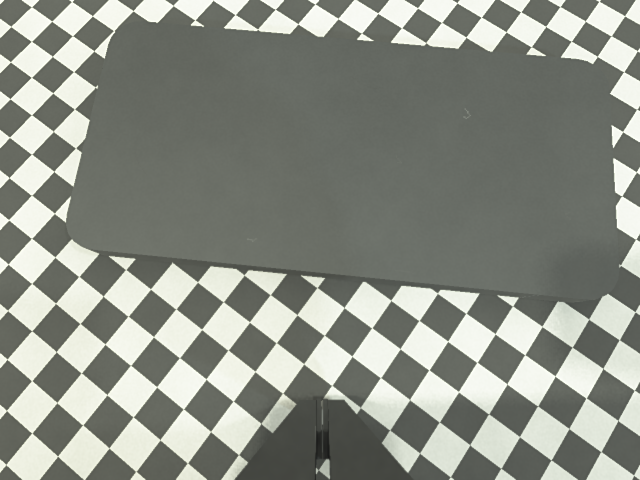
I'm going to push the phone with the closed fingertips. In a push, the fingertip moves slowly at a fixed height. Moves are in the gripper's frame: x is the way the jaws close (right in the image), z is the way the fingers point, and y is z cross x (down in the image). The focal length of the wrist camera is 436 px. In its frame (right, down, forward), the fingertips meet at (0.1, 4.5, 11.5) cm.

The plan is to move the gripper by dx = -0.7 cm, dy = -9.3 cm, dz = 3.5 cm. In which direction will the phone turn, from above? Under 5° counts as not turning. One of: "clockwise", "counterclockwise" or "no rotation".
clockwise

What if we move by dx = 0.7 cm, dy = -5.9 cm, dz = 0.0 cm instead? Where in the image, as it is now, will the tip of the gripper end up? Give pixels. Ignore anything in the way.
(349, 187)
